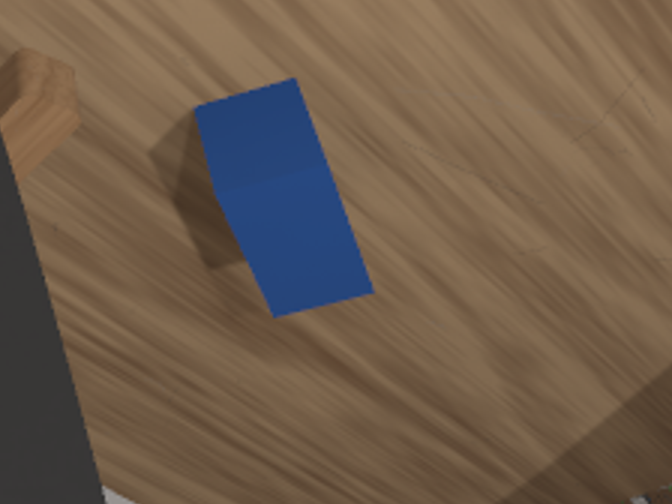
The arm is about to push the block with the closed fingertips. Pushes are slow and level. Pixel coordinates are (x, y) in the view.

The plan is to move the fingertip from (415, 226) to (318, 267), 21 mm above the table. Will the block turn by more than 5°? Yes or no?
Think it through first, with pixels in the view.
In the view, it goes mostly left.
The center of mass is at (284, 200). Projected to the push's height, it's at (291, 223).
The push's line passes below the center of mass.
Pushing left, below the center of mass, turns it clockwise.
Answer: Yes
